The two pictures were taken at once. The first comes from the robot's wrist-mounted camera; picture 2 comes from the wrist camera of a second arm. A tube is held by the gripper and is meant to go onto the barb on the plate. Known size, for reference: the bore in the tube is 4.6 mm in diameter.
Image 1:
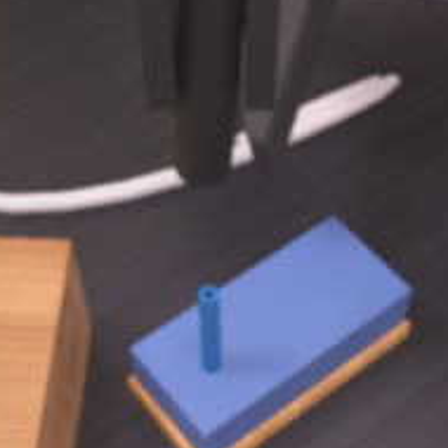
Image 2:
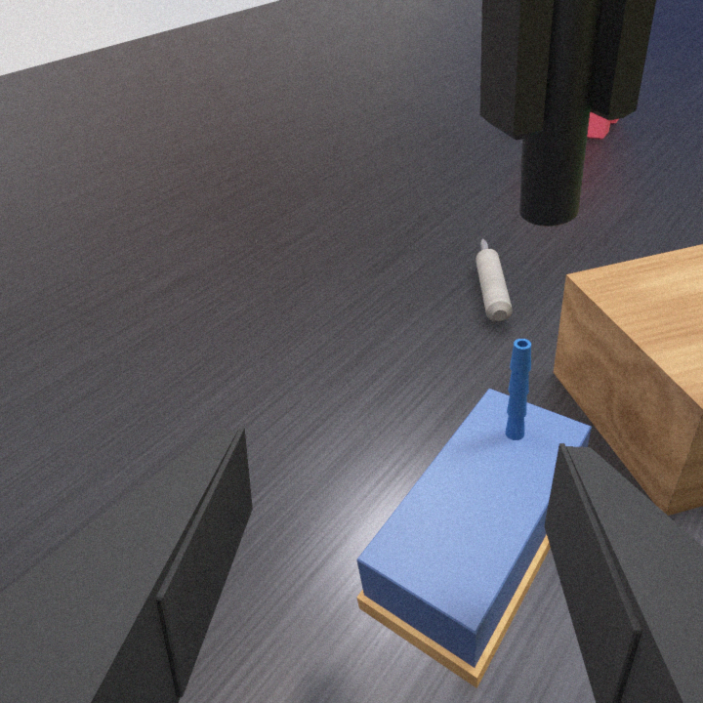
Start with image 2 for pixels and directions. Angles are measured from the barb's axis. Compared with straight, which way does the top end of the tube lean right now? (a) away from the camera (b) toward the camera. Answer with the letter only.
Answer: b
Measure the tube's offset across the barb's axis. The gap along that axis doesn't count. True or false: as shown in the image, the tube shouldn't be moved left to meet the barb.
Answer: False
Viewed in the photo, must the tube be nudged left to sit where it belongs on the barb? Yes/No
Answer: Yes
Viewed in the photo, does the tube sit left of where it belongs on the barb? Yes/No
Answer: No
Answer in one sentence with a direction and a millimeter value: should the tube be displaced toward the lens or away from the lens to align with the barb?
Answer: It should be displaced 3.2 mm away from the lens.
